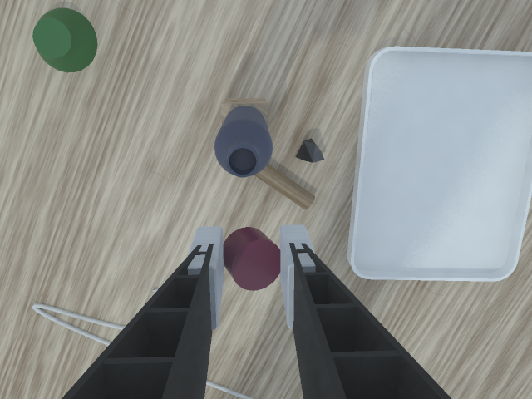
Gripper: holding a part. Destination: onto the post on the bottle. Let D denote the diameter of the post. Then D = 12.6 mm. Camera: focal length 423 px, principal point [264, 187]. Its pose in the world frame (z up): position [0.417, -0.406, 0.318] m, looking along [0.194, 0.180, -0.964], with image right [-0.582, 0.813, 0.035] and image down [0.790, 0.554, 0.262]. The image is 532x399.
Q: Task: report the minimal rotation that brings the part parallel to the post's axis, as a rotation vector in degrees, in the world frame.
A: [16, 11, 0]
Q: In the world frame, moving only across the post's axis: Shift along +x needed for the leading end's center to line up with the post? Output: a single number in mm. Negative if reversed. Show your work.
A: Move right ≈ -2.1 mm, along [-0.54, 0.84, 0.00]
Move farther from the camera ≈ -32.6 mm, along [0.84, 0.54, 0.00]
x: -2.1 × -0.54 + -32.6 × 0.84 = -26.2 mm
Answer: -26.2
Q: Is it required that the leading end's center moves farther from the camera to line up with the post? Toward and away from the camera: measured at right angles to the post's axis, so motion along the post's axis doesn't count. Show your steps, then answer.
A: Leading end at [245, 250], post at [242, 161]
Gap along the axis ≈ 8.6 mm
Pushed straight on, it lands at [245, 242]
Its miss has a component of 80.3 px farther from the camera
Scale that way ≈ 2.46 px/mm
Offset = 80.3 / 2.46 = 32.6 mm
Answer: No
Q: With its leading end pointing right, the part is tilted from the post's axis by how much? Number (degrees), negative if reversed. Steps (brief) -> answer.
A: Leading end at [245, 250]
10 mm back along its center line: [254, 261]
If it were straight, that would be at [244, 262]
The difference has a component of 9.5 px right
At about 2.8 px/mm, that's 9.5 / 2.8 = 3.4 mm
Its back end leans asin(3.4 / 10) = 20° that way, so its leading end points left
Answer: -20
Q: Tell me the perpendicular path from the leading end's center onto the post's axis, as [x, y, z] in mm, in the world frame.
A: [-26.2, -19.5, 0.0]
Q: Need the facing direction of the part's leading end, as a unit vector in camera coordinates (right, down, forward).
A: [-0.37, -0.25, 0.89]
